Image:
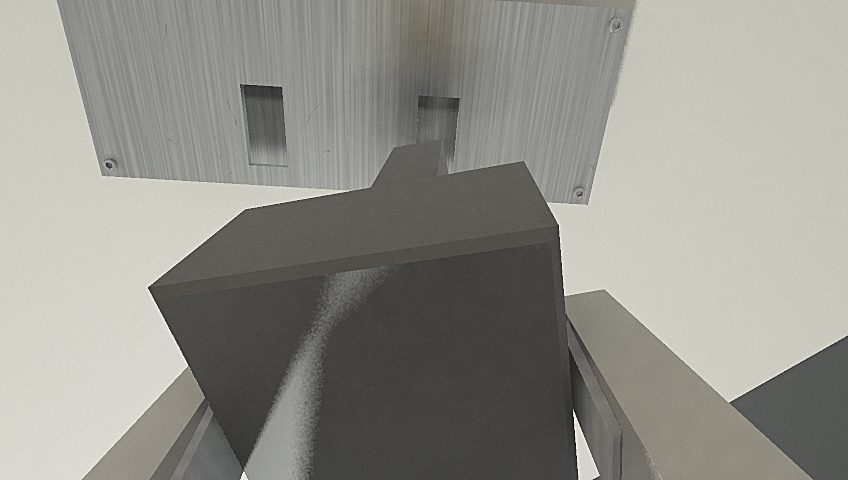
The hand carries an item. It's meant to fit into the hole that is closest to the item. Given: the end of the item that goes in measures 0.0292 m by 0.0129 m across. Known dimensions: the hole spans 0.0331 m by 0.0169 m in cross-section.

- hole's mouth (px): [436, 138]
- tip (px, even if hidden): [428, 194]
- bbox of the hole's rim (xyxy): [414, 95, 460, 177]
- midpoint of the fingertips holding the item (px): [399, 349]
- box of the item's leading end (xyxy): [397, 141, 457, 242]
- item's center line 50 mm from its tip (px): [411, 286]
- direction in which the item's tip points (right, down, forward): [0.07, -0.42, 0.90]

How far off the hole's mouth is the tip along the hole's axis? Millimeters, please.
Hard to tell from nearly end-on: about 64 to 84 mm. A look from the side would settle it.
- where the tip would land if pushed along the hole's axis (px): [428, 140]
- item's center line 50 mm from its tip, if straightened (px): [429, 287]

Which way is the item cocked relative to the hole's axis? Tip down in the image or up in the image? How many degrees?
0.0°

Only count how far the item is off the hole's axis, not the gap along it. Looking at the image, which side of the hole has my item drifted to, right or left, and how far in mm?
Left, 3.4 mm

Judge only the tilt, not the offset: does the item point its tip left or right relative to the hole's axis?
right

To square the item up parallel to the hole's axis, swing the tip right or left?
left

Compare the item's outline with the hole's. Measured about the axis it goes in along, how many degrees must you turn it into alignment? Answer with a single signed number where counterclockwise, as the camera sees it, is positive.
-14.7 degrees

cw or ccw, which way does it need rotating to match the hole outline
cw
